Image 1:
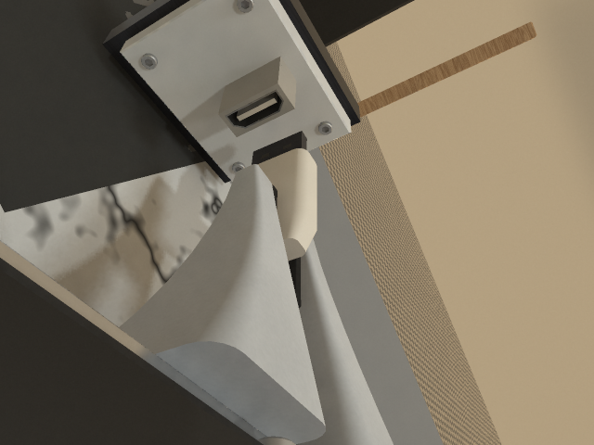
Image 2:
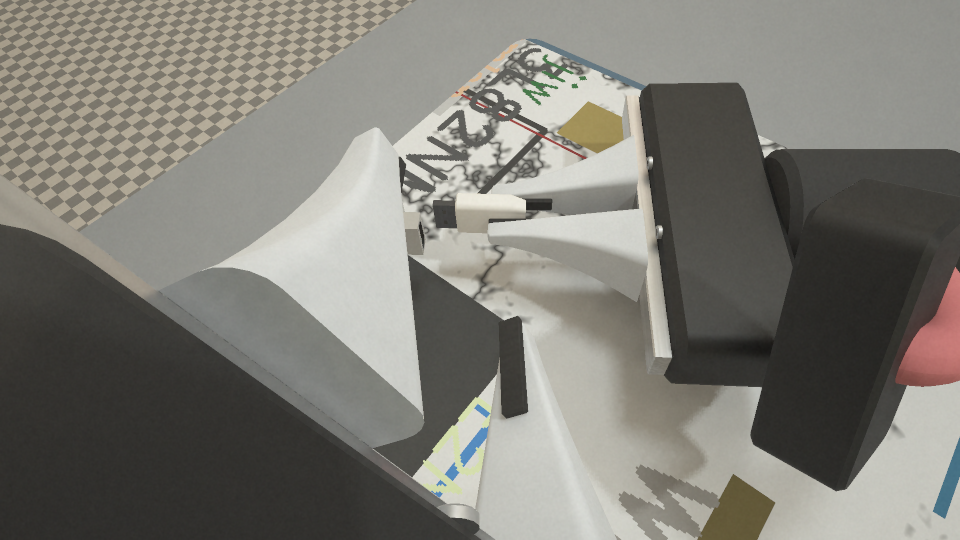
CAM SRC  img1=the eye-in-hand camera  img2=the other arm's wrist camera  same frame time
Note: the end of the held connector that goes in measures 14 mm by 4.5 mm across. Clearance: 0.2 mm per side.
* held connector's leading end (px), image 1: (281, 147)
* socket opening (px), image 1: (256, 111)
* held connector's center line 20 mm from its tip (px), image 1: (277, 200)
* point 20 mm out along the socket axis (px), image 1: (248, 161)
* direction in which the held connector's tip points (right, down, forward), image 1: [0.03, -0.71, 0.71]
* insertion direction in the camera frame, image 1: [0.03, -0.71, 0.71]
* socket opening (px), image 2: (421, 234)
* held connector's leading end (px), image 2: (434, 212)
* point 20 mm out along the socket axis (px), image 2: (472, 235)
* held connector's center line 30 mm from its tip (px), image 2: (509, 214)
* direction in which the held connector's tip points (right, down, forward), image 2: [-1.00, -0.04, 0.08]
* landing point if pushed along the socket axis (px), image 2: (424, 212)
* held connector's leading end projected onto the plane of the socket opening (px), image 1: (282, 137)
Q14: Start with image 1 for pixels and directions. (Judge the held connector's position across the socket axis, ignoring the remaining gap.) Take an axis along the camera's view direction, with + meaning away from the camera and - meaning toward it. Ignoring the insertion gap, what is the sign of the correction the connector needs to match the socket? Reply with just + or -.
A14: -
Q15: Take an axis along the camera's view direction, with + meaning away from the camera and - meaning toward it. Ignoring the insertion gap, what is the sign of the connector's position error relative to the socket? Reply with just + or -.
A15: +
